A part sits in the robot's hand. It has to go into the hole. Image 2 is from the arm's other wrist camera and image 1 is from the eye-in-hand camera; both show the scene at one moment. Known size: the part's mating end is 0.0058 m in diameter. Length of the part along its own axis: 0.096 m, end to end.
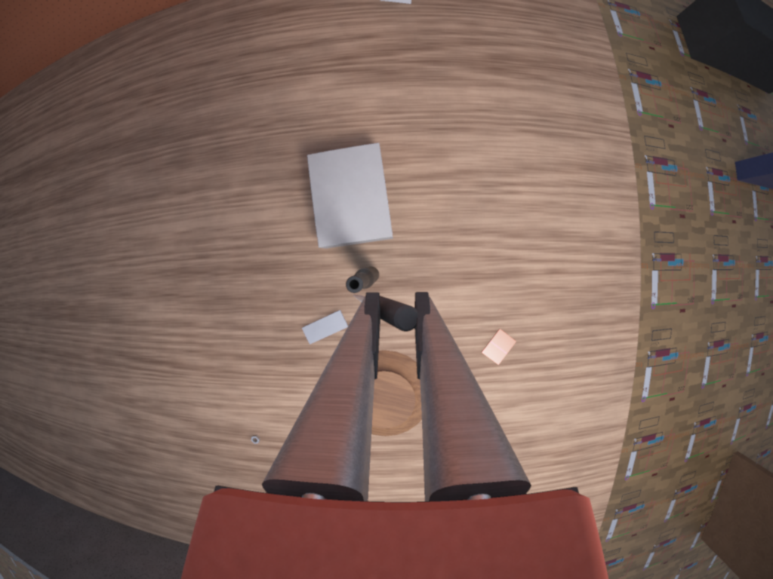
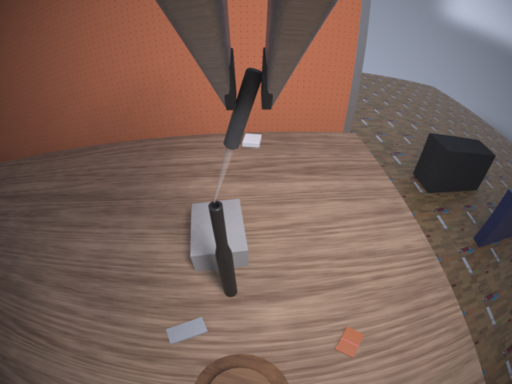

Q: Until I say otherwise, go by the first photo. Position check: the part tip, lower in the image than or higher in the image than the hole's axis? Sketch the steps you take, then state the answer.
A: Leading end at (353, 295), hole at (354, 284)
Gap along the axis ≈ 8.8 mm
Pushed straight in, it lands at (355, 293)
Its miss has a component of 9.3 px down in the image
Scale that way ≈ 1.6 px/mm
Offset = 9.3 / 1.6 = 5.8 mm
Answer: lower
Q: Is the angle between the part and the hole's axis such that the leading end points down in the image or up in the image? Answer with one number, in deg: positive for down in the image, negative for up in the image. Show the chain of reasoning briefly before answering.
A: Leading end at (353, 295)
50 mm back along its center line: (374, 304)
If it were straight, that would be at (341, 305)
The difference has a component of 0.8 px up in the image
At about 2.13 px/mm, that's 0.8 / 2.13 = 0.4 mm
Its back end leans asin(0.4 / 50) = 0° that way
Answer: 0
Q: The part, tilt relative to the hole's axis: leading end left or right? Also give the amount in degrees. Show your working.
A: Leading end at (353, 295)
50 mm back along its center line: (374, 304)
If it were straight, that would be at (341, 305)
The difference has a component of 33.1 px right
At about 2.14 px/mm, that's 33.1 / 2.14 = 15.5 mm
Its back end leans asin(15.5 / 50) = 18° that way, so its leading end points left
Answer: 18° left
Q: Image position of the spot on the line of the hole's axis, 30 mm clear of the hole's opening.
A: (347, 288)
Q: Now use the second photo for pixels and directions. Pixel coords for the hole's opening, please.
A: (215, 205)
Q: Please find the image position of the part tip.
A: (214, 202)
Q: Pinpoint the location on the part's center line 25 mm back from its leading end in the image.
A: (221, 175)
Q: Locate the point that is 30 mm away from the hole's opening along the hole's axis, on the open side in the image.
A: (210, 173)
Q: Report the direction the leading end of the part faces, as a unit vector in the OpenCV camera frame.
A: [-0.31, 0.72, 0.63]
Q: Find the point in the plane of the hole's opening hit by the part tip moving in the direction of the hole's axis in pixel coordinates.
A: (215, 210)
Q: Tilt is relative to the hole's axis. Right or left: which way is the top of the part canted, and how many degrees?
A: Right, 18 degrees
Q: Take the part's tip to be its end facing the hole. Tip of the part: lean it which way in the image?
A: Right
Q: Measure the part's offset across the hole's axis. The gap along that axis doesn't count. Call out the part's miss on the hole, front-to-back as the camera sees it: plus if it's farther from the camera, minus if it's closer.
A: -5.8 mm
